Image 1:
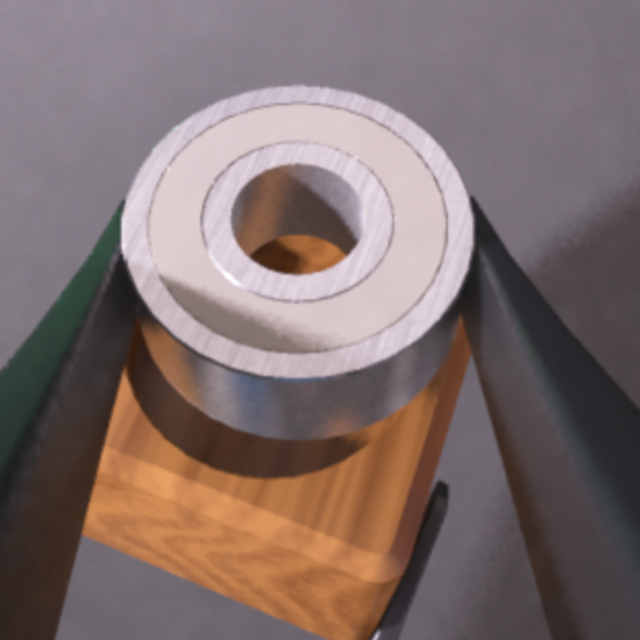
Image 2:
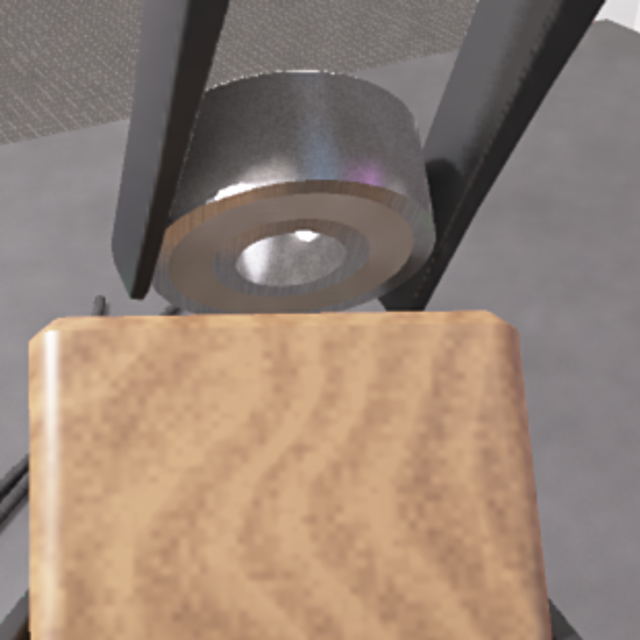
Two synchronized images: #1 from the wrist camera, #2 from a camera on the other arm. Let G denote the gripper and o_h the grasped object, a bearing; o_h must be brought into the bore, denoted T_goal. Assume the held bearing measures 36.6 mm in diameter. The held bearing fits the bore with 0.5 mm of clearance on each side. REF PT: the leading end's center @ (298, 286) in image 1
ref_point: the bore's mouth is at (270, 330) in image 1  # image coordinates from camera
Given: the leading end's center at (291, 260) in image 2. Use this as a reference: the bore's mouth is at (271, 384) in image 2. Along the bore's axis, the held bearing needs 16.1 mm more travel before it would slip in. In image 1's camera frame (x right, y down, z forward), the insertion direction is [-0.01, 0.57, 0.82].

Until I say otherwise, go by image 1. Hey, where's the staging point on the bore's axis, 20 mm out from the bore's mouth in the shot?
(274, 253)
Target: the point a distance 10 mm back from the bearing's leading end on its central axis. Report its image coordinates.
(297, 238)
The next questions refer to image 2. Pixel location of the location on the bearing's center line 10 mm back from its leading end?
(282, 189)
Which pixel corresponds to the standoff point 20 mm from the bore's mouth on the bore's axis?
(262, 235)
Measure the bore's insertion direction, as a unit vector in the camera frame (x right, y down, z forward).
[0.06, 0.98, -0.21]
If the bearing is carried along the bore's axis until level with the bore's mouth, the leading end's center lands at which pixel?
(298, 381)
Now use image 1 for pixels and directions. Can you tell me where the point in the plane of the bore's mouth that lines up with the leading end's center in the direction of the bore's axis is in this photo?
(293, 345)
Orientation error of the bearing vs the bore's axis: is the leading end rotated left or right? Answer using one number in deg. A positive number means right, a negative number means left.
2.6
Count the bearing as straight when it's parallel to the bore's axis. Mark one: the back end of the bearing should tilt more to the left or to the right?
right
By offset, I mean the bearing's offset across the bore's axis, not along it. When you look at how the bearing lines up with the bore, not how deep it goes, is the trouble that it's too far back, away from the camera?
No
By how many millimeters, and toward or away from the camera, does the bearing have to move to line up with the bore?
1.8 mm away from the camera.
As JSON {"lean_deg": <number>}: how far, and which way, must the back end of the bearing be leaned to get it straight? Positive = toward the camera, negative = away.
{"lean_deg": 2.5}
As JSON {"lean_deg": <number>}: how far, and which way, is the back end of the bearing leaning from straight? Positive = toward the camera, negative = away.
{"lean_deg": -2.5}
